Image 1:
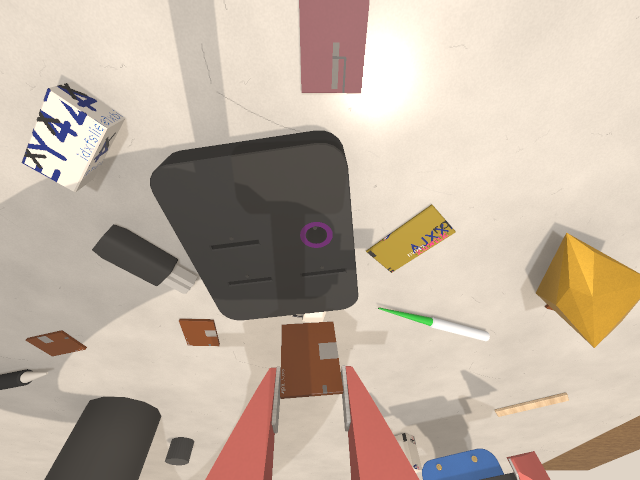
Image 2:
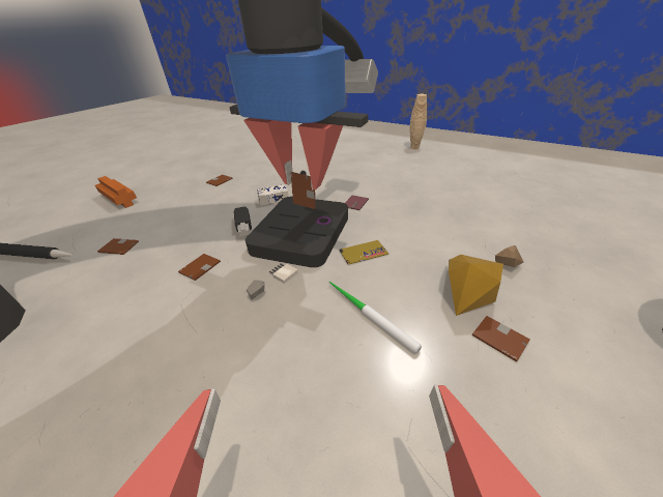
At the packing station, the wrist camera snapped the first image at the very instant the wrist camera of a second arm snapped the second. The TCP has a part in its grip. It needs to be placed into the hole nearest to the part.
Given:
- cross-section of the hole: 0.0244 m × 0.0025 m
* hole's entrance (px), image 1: [323, 273]
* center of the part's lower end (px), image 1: [307, 324]
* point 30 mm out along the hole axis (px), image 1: [325, 318]
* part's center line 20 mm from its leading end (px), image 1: [310, 365]
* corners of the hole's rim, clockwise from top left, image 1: [301, 274], [345, 269], [345, 272], [301, 277]
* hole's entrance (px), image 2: [315, 233]
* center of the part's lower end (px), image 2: [304, 205]
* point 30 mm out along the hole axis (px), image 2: [312, 208]
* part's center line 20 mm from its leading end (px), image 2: [303, 186]
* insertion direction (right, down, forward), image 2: [0.04, 0.78, 0.63]
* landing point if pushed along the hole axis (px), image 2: [307, 232]
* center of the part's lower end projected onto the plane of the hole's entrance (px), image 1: [308, 275]

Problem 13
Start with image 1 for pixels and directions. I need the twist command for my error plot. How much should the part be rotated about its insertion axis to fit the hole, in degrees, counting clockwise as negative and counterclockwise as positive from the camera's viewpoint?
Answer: 9°

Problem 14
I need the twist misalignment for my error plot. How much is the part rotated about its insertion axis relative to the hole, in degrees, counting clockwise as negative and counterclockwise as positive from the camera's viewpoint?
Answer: -9°

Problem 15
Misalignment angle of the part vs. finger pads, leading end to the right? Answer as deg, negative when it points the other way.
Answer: -3

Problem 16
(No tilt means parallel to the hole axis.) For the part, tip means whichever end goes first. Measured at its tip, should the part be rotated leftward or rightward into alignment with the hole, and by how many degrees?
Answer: Rightward, 3°

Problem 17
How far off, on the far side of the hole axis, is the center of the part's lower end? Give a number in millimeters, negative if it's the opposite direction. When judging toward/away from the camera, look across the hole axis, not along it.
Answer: 1.4

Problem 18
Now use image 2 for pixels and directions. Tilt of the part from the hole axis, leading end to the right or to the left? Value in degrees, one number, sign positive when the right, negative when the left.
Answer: -3

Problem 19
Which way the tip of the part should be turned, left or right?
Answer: It should be turned to the right.
